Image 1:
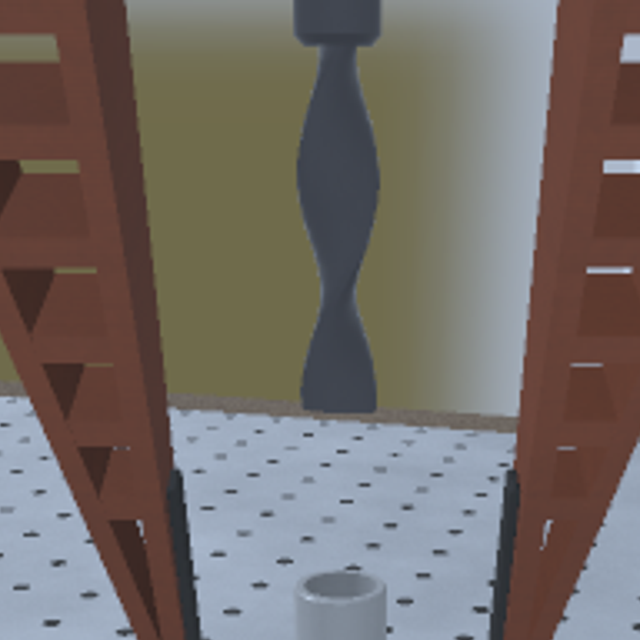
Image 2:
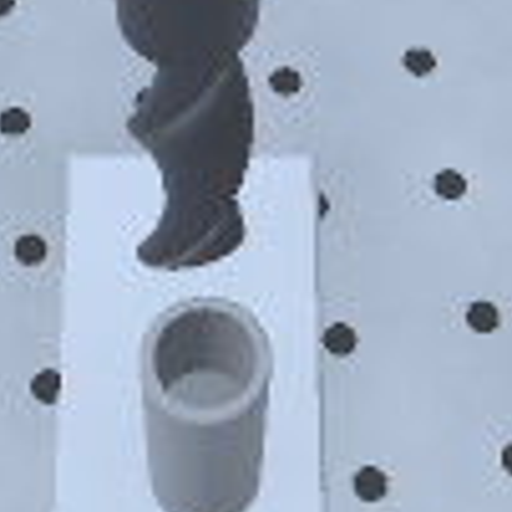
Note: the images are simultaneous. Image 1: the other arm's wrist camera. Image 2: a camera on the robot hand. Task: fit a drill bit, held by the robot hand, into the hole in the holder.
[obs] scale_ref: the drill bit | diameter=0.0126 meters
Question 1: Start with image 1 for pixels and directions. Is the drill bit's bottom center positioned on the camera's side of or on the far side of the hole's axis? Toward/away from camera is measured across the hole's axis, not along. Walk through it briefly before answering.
Image 1: bottom at (338, 409), hole at (340, 584)
Image 2: bottom at (191, 243), hole at (205, 357)
Let g be the gap along the axis, d the offset away from image 1's camera, and s the offset to the right in image 1
s ≈ -0.2 mm
In image 1 it looks 28.5 mm out along the axis: 0.94 g + 0.35 d = 28.5
In image 2 it looks 12.4 mm out along the axis: 0.34 g + 0.84 d + 0.43 s = 12.4
Solving: g = 29.2 mm, d = 3.1 mm
So: Far side
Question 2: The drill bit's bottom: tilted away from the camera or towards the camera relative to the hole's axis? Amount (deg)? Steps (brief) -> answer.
If it were straight, the drill bit would be seen about 78° from end-on
It's seen about 78° from end-on
Its tail end leans 78 - 78 = 0°
So: 0°
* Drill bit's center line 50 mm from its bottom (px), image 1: (337, 50)
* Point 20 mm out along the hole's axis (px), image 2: (205, 297)
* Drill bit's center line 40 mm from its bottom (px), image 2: (188, 71)
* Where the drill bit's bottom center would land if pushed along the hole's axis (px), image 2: (192, 337)
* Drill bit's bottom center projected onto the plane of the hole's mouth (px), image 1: (339, 578)
